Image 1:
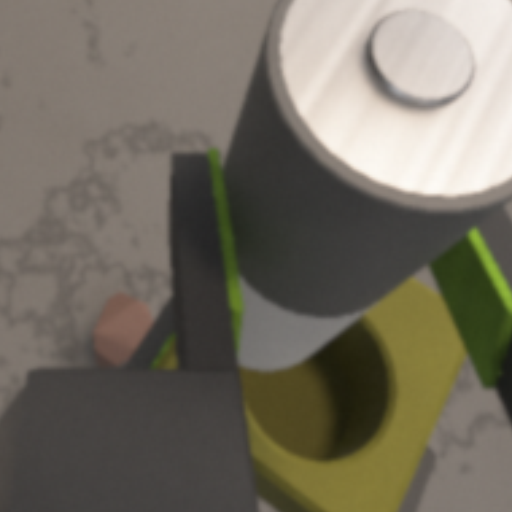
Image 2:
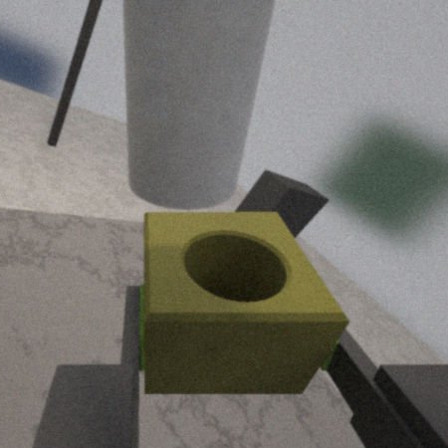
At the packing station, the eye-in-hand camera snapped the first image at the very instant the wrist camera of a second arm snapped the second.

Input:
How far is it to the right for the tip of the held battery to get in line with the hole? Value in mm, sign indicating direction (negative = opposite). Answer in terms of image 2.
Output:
13.8

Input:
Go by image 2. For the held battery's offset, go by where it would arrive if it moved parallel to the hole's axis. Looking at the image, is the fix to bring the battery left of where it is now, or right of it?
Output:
The fix is to bring it right.

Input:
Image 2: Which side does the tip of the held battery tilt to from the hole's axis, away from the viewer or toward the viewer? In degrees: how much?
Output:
0 degrees

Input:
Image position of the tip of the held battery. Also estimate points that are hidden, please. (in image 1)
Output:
(260, 290)

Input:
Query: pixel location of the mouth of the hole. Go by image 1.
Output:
(315, 375)

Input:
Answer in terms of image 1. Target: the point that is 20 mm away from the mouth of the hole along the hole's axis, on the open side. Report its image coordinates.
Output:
(346, 354)

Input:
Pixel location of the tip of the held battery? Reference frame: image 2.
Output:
(181, 183)

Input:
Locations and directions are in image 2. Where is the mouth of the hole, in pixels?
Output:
(234, 261)

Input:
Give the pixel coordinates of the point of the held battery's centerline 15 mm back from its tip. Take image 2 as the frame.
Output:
(188, 102)

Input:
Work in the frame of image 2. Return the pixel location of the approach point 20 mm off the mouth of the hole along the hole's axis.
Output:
(253, 185)

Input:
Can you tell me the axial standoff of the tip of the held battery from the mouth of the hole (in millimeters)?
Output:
20.2

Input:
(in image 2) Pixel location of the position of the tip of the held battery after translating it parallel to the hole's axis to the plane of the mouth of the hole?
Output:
(174, 260)

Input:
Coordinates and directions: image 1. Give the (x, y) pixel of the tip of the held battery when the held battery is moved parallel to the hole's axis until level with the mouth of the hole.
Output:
(241, 318)

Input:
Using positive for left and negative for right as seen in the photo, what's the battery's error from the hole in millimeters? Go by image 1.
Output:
+11.4 mm

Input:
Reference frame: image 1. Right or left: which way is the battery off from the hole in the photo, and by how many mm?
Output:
Left, 11.4 mm
